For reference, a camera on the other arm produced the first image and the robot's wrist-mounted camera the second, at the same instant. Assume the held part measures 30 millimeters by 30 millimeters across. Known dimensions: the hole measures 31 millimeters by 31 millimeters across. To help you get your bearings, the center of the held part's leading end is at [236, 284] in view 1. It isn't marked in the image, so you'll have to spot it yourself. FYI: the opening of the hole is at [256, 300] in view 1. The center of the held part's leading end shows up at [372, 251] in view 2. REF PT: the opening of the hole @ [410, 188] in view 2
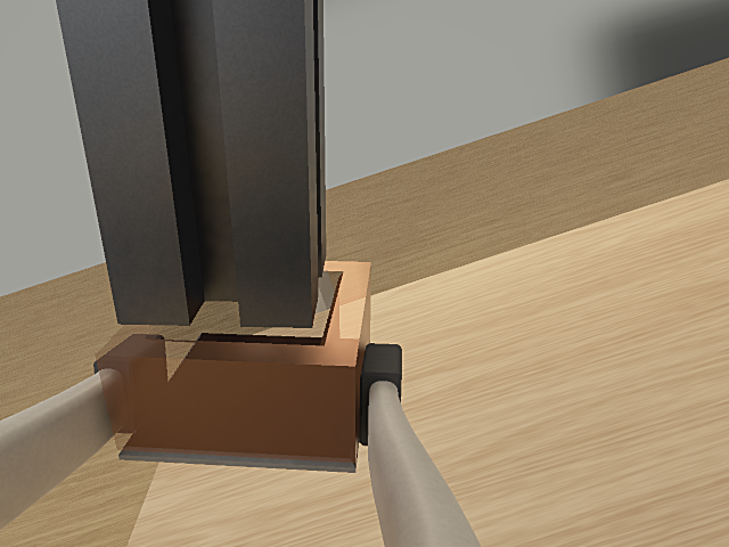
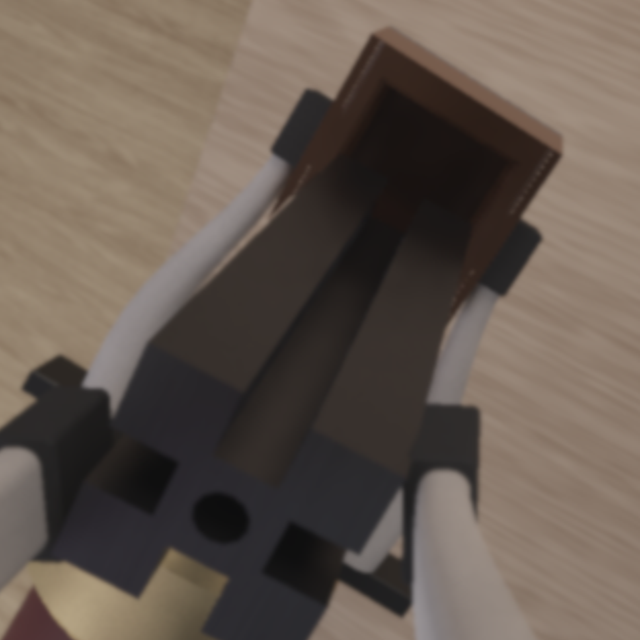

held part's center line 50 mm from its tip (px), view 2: [319, 345]
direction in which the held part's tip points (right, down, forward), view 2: [0.13, -0.33, 0.93]
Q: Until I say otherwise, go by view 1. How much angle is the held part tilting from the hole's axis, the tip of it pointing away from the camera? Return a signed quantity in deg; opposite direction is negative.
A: 0
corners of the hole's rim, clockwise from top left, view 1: [208, 268], [338, 273], [319, 342], [152, 335]
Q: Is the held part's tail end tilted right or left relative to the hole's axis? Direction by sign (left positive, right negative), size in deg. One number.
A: -1
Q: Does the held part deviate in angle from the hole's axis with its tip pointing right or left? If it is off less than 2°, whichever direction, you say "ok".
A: ok
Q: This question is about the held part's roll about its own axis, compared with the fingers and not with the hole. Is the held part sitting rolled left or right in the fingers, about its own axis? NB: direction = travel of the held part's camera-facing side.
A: left
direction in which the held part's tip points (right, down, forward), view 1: [-0.02, 0.91, 0.41]
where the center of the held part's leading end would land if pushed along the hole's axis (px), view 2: [381, 239]
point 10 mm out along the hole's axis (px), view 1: [252, 256]
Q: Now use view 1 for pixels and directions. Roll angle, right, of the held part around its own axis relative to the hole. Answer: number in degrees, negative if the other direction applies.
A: 4
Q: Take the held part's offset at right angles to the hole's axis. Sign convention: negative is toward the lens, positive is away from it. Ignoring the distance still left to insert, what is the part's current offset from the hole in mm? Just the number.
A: -12
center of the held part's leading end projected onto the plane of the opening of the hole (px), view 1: [241, 331]
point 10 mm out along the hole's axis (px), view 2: [402, 199]
